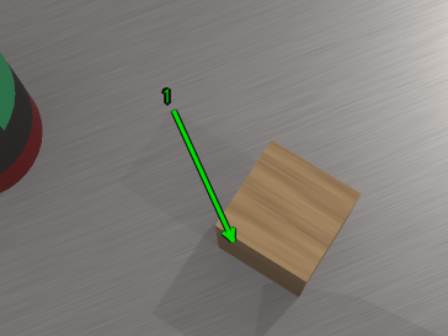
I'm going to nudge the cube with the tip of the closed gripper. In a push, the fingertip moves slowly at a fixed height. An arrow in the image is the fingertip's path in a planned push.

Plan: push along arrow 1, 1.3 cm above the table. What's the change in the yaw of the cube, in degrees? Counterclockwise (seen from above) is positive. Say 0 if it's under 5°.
31
